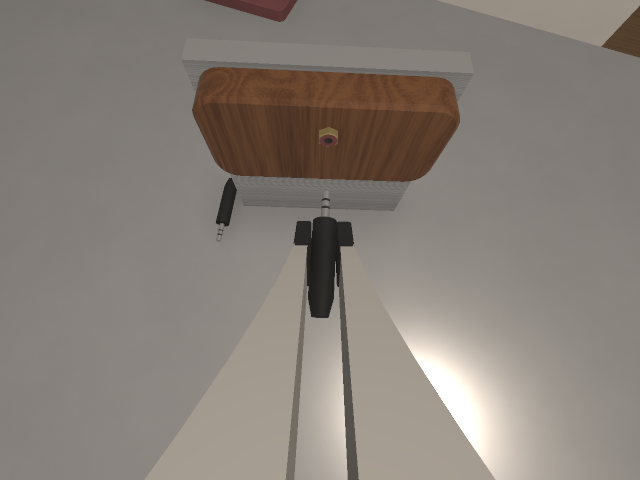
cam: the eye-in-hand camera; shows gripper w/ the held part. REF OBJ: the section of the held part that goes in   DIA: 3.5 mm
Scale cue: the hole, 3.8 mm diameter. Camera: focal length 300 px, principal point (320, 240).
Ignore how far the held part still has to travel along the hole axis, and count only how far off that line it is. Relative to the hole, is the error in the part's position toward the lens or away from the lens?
Away from the lens
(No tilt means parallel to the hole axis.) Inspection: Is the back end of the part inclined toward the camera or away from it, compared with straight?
The back end is inclined 2° away from the camera.
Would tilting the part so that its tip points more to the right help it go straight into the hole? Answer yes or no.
no
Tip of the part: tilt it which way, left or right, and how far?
2° to the left
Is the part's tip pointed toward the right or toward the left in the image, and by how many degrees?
Toward the right, 2°
